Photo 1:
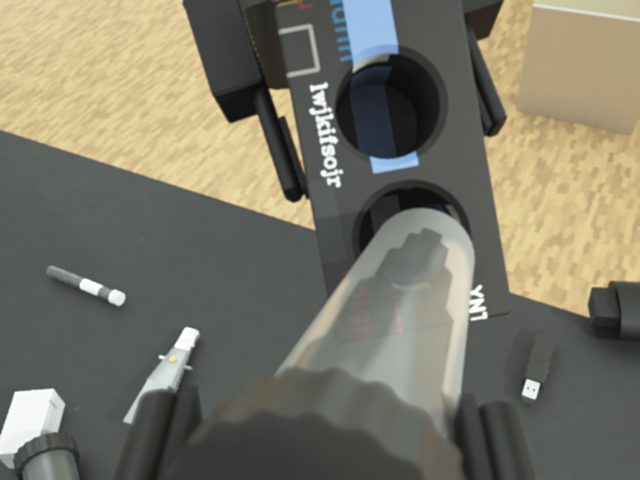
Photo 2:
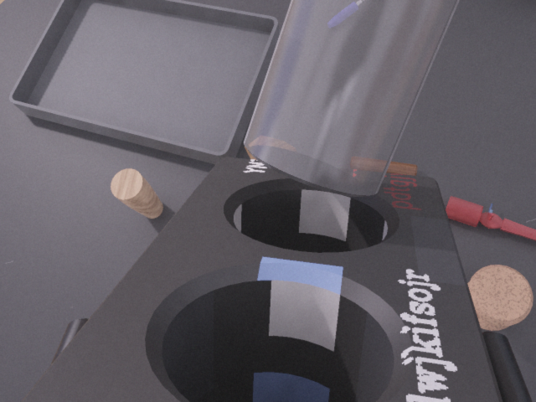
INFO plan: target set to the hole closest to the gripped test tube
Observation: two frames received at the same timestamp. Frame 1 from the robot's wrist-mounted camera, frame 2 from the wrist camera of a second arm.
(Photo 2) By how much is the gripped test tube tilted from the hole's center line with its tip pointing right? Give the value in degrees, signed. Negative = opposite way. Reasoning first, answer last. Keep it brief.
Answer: Tip at [309, 169]
20 mm back along its center line: [345, 73]
If it were straight, that would be at [316, 68]
The difference has a component of 29.6 px right
At about 5.34 px/mm, that's 29.6 / 5.34 = 5.5 mm
Its tail end leans asin(5.5 / 20) = 16° that way, so its tip points left
=> -16

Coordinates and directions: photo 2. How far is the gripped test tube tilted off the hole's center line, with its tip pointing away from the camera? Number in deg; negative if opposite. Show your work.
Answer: If it were straight, the gripped test tube would be seen about 70° from end-on
It's seen about 78° from end-on
Its tail end leans 78 - 70 = 8° away from the camera, so its tip points toward the camera
=> -8

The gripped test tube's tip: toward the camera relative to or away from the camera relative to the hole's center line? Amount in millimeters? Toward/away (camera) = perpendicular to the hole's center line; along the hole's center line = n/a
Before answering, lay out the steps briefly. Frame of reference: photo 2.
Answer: Tip at [309, 169], hole at [310, 209]
Gap along the axis ≈ 6.6 mm
Pushed straight in, it lands at [307, 199]
Its miss has a component of 10.2 px away from the camera
Scale that way ≈ 2.0 px/mm
Offset = 10.2 / 2.0 = 5.1 mm
=> away, 5.1 mm
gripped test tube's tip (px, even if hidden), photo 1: [422, 257]
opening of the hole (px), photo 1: [411, 239]
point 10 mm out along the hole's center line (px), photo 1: [416, 241]
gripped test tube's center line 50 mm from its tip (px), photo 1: [396, 324]
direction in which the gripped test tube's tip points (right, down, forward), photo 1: [0.26, -0.25, 0.93]
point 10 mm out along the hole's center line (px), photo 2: [314, 162]
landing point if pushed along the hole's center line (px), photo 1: [419, 255]
